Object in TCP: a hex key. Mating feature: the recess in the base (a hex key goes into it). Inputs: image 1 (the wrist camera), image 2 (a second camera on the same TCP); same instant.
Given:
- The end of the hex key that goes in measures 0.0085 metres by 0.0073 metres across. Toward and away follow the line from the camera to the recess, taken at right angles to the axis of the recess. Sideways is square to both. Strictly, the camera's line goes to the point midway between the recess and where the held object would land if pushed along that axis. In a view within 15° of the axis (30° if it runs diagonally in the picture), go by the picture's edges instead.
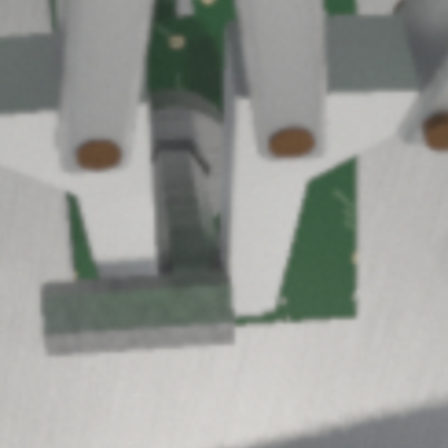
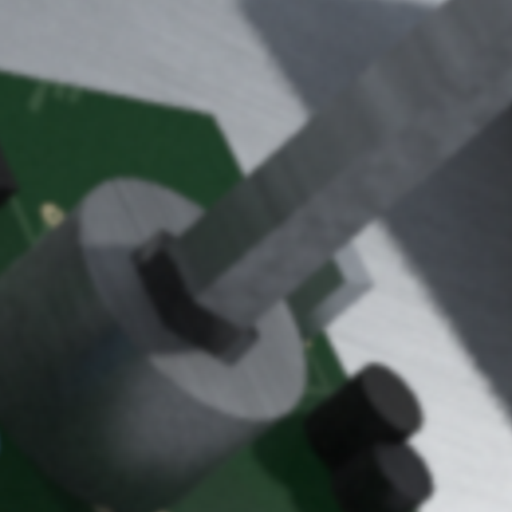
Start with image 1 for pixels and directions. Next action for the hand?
It's lined up and straight, so slide it straight in.
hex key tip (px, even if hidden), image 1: (175, 173)
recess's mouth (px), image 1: (174, 169)
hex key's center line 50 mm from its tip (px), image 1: (195, 315)
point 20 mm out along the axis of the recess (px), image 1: (182, 216)
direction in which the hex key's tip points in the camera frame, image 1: [-0.04, -0.47, 0.88]
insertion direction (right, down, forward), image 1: [-0.05, -0.47, 0.88]
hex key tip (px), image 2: (212, 281)
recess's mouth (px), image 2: (196, 297)
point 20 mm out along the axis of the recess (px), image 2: (410, 108)
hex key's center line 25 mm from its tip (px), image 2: (486, 44)
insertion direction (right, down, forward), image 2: [-0.72, 0.60, 0.36]
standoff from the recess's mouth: 1.6 mm
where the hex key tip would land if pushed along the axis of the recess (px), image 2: (196, 296)
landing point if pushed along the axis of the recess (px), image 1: (174, 169)
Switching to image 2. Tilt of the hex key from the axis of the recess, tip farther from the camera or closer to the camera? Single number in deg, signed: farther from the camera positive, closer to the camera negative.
0
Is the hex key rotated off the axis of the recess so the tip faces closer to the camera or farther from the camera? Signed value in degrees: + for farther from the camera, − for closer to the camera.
0
